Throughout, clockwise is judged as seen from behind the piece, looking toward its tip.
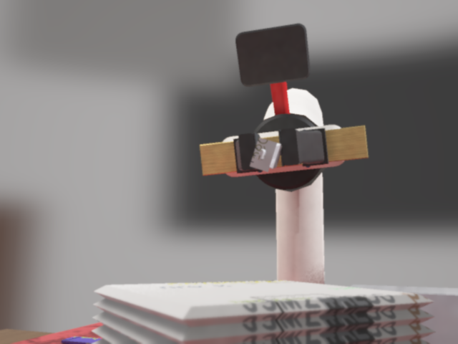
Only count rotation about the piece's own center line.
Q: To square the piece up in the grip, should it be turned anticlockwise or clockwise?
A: Clockwise
